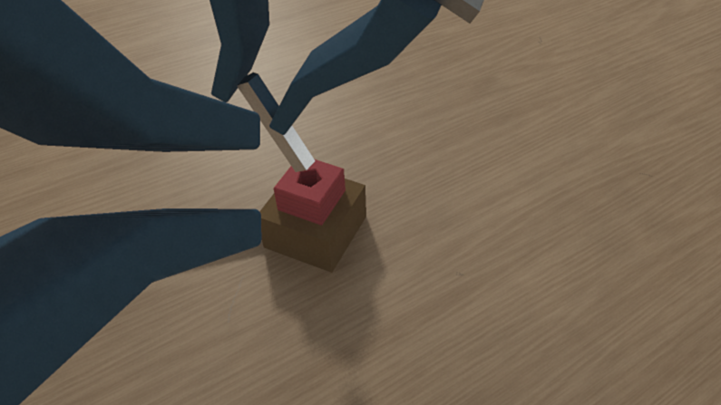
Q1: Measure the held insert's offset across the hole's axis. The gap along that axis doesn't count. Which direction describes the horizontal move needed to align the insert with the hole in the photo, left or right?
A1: Right
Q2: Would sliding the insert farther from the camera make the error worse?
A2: No
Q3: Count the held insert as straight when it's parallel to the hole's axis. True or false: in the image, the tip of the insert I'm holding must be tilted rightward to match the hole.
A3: False
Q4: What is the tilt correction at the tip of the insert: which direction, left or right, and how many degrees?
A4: Left, 23°
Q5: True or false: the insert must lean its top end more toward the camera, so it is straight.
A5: True
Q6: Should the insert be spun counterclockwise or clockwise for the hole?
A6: Clockwise
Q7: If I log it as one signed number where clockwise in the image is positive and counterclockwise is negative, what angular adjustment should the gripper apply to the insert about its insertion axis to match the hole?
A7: 7°
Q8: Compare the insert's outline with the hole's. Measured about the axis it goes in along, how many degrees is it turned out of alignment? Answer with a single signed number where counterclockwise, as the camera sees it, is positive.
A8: +7 degrees
